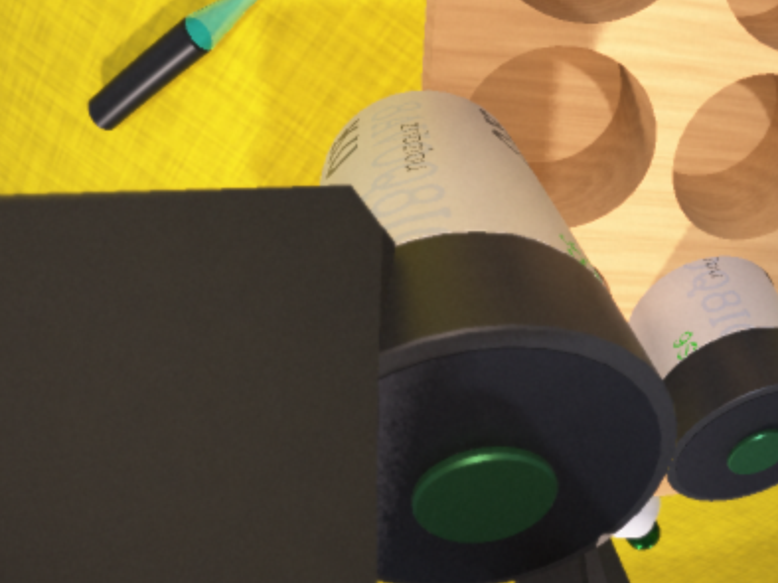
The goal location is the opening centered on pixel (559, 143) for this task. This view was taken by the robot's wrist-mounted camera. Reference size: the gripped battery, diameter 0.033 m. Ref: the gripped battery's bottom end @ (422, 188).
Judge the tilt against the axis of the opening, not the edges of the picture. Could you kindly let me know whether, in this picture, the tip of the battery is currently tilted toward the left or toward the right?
The tip is tilted toward the left.

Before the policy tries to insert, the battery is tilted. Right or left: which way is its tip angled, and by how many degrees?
Left, 8 degrees

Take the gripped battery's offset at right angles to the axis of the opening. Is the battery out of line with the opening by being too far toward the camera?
No

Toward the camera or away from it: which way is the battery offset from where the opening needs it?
Away

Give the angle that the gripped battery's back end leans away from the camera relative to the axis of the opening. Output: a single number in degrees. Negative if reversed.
-5

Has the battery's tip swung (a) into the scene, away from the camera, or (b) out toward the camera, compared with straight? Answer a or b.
a

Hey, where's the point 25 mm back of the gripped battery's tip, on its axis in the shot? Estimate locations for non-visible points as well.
(437, 266)

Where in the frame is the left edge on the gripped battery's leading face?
(323, 202)

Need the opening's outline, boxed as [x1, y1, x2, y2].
[457, 45, 656, 229]

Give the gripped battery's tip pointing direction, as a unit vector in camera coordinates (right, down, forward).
[-0.14, -0.39, 0.91]

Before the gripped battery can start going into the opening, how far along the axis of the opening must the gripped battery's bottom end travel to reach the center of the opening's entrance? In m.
0.0041 m

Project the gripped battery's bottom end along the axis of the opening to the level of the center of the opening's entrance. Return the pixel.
(424, 176)

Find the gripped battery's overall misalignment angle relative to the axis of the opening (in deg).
10 degrees
